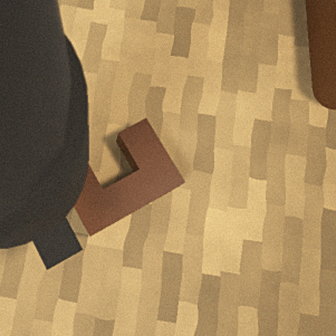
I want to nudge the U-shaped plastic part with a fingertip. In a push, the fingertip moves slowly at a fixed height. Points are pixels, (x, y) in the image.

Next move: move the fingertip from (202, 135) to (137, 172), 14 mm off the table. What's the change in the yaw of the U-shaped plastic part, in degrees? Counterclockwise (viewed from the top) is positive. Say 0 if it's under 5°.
0
